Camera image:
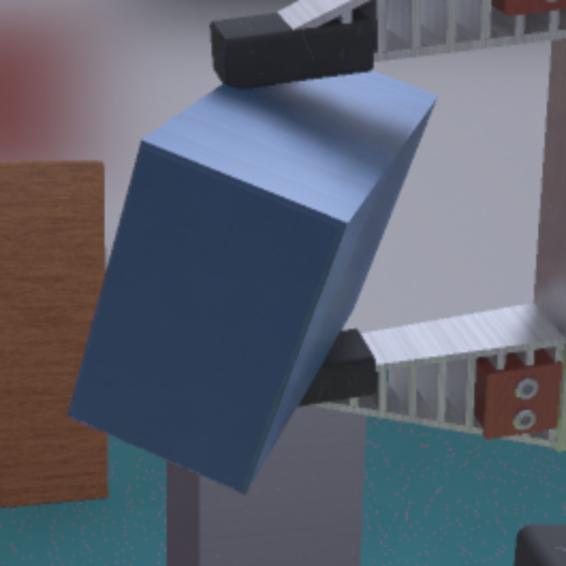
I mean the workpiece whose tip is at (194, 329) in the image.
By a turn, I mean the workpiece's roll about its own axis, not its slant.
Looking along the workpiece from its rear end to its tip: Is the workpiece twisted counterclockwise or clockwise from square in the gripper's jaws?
Counterclockwise
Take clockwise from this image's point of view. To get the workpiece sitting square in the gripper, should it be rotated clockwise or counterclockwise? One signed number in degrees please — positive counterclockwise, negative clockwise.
19
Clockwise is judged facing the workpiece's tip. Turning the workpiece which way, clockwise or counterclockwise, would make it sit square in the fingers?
Counterclockwise
